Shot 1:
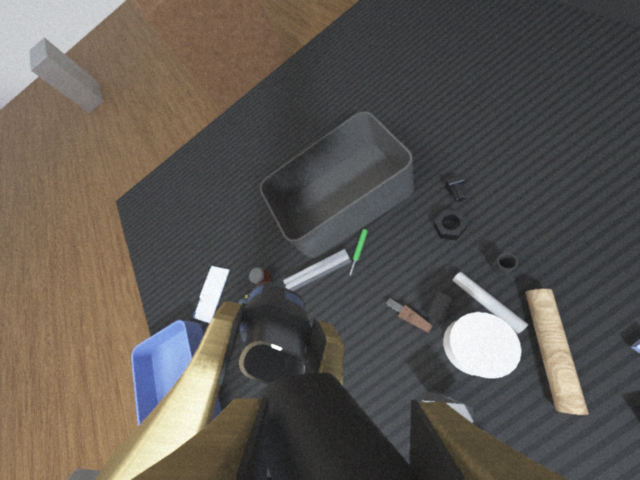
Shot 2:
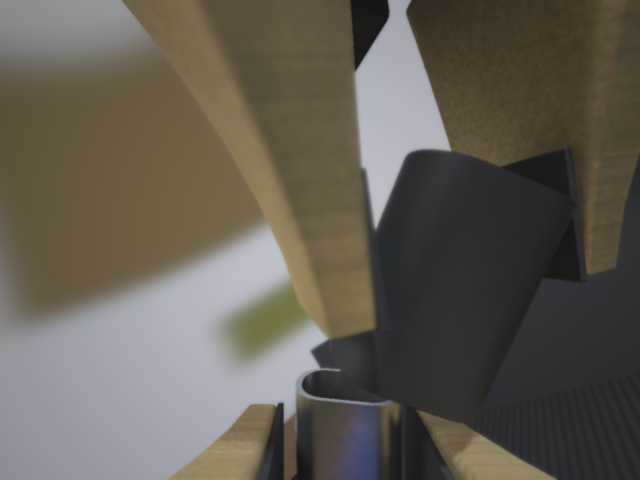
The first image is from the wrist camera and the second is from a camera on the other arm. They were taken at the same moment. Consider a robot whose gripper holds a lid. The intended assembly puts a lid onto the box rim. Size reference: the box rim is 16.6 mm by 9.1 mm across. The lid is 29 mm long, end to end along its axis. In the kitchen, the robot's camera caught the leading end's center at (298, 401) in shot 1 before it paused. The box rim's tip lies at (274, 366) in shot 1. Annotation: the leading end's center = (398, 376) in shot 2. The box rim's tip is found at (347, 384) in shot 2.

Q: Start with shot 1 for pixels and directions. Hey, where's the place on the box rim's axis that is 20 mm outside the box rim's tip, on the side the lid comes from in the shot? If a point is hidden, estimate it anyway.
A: (272, 429)

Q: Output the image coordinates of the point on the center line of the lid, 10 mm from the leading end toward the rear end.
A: (319, 437)

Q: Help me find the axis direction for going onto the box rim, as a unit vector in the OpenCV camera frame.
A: [-0.14, -0.07, 0.99]

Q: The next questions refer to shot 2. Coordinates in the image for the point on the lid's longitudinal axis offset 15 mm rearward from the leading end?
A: (441, 278)

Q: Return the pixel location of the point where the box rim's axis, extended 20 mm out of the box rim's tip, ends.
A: (346, 259)

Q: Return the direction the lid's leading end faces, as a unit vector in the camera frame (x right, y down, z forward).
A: [-0.36, 0.93, 0.09]

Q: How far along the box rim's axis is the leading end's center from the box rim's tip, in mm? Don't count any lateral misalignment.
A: 4 mm

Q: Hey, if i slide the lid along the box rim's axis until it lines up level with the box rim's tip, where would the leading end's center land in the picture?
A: (398, 403)

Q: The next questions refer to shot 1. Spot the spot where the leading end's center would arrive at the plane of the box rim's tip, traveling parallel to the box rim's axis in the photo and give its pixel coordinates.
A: (297, 390)

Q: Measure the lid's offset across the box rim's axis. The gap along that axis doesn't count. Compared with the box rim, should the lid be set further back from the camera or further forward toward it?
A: Further forward

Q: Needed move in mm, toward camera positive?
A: 7 mm

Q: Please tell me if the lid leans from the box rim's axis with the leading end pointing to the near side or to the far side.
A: near side

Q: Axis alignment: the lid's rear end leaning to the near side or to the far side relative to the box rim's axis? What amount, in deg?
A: far side, 9 degrees

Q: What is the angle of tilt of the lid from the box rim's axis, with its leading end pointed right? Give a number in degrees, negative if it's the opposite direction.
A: -20

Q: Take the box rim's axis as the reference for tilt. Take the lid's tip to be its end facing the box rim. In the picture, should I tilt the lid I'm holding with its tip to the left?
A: No

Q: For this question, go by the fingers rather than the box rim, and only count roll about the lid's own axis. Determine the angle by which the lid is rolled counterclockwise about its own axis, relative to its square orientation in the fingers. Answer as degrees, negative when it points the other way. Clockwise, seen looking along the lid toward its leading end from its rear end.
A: -14

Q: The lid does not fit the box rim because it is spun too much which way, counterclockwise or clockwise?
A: counterclockwise

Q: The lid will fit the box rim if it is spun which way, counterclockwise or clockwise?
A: clockwise

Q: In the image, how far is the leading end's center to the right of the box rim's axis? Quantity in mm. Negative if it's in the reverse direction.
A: 5

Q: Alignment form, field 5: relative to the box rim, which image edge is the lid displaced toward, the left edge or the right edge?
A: Right edge
